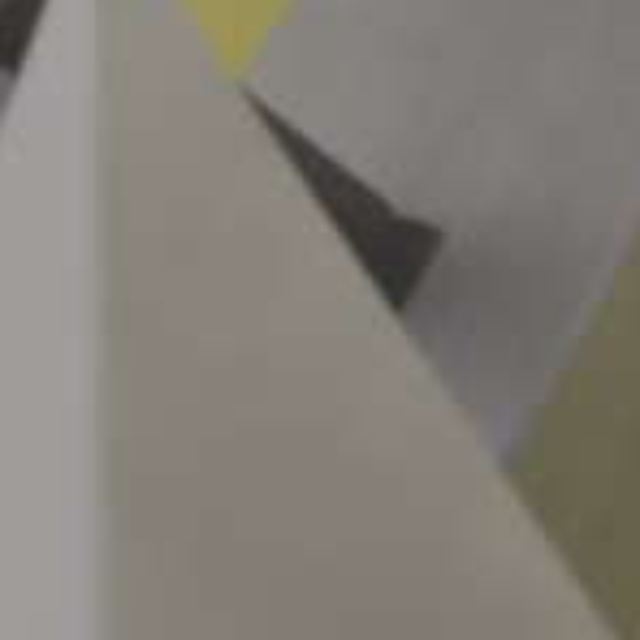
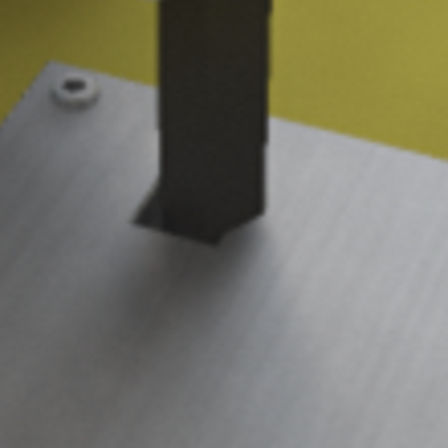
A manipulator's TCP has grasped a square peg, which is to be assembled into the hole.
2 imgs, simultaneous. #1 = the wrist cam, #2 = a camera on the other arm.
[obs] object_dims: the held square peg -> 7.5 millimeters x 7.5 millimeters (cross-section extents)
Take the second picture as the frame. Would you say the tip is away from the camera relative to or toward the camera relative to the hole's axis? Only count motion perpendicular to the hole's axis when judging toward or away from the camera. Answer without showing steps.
toward

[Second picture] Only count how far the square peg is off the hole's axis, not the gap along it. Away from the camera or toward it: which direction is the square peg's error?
Toward the camera.

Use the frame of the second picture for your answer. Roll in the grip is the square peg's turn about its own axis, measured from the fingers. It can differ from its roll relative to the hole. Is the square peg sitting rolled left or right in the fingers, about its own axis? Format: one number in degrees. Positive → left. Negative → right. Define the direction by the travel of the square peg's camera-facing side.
0

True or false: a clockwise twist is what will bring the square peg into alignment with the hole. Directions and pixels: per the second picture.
False

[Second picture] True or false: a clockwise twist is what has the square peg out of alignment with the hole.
True
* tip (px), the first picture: (367, 262)
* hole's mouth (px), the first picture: (385, 270)
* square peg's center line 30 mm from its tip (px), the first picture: (87, 47)
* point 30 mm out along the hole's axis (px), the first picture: (97, 54)
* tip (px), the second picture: (212, 211)
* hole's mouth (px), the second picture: (188, 207)
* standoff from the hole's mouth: 0.2 mm
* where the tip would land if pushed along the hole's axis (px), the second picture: (211, 213)
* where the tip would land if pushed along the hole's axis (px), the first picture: (369, 264)

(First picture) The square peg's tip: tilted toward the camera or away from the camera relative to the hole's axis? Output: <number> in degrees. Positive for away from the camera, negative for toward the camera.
1
